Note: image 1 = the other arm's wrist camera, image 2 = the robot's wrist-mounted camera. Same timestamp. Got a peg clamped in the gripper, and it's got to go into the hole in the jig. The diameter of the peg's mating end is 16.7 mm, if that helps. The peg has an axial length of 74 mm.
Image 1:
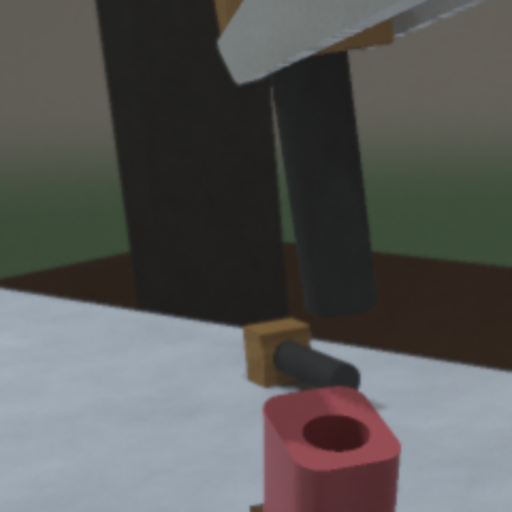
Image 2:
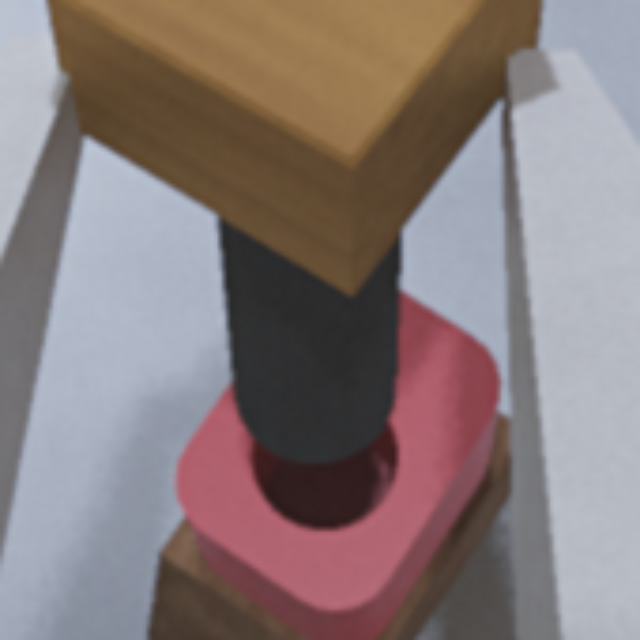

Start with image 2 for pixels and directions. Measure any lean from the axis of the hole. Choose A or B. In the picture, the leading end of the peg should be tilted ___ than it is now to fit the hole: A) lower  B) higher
B
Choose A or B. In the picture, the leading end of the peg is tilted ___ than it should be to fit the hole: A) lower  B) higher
A
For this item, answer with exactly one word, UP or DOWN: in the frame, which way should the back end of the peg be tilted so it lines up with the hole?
DOWN
